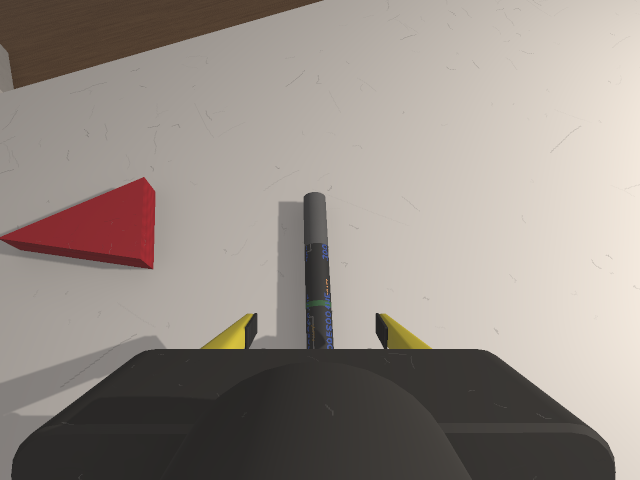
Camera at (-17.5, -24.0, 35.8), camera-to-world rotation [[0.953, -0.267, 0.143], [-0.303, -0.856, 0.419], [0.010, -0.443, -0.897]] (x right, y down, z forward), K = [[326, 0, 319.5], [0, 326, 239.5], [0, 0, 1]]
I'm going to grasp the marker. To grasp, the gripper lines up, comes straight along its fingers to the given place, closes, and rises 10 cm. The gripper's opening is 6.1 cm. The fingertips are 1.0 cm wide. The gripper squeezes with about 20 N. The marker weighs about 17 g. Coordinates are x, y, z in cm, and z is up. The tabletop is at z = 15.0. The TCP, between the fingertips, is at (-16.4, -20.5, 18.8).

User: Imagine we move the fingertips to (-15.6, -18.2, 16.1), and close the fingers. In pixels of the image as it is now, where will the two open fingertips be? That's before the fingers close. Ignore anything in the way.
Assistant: (269, 291) and (367, 291)

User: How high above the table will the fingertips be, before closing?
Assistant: 1.1 cm

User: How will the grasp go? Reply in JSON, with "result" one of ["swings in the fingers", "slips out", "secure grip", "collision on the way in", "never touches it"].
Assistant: {"result": "secure grip"}

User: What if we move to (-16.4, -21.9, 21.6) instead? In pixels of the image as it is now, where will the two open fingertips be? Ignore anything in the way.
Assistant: (253, 339) and (398, 339)

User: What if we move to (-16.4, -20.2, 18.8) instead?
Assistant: (256, 317) and (373, 317)

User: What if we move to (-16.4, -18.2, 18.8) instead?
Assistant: (247, 281) and (359, 281)

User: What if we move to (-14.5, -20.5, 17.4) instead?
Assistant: (294, 317) and (403, 317)

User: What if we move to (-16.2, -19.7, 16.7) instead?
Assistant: (264, 315) and (368, 315)

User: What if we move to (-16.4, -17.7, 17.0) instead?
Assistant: (252, 284) and (353, 284)

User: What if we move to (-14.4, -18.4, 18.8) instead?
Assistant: (284, 274) and (394, 274)
